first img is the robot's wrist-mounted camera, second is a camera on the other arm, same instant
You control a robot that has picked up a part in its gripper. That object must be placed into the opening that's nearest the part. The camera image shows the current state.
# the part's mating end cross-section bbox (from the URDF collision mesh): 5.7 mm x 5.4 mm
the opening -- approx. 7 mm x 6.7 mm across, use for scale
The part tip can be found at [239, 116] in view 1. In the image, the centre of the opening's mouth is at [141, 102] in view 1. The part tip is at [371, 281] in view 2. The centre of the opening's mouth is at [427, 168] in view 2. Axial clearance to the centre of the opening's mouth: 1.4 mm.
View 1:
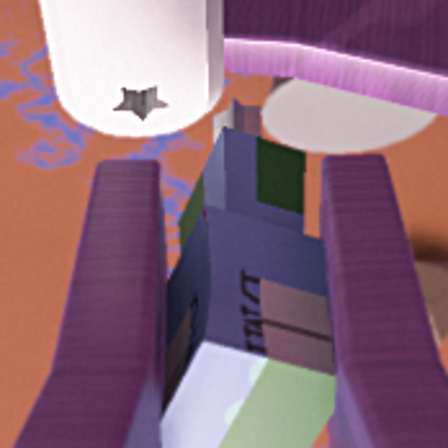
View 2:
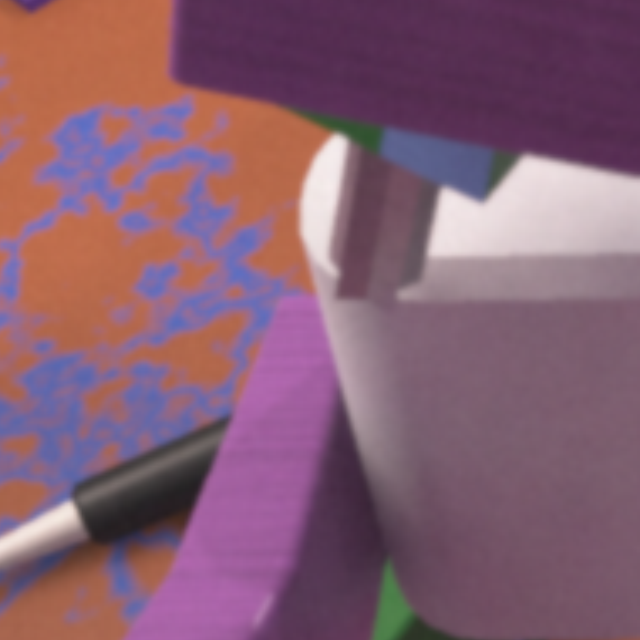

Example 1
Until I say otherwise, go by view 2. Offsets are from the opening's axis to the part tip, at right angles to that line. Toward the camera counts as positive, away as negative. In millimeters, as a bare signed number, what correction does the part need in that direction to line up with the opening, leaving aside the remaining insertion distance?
-10.5

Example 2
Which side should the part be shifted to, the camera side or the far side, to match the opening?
The far side, 10.5 mm.

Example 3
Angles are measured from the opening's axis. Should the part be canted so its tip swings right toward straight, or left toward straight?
Right

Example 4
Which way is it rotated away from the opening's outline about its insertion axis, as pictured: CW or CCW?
CW
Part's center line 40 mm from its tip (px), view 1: [244, 361]
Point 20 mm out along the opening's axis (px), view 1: [148, 246]
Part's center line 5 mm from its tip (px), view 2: [383, 219]
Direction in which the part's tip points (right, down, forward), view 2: [-0.27, 0.68, 0.68]
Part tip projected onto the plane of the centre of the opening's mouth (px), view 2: [375, 297]
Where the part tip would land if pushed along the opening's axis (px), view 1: [238, 106]

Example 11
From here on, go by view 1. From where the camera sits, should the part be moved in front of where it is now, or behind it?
in front

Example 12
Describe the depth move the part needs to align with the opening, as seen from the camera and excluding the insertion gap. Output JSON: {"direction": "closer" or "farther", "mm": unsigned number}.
{"direction": "closer", "mm": 2.2}
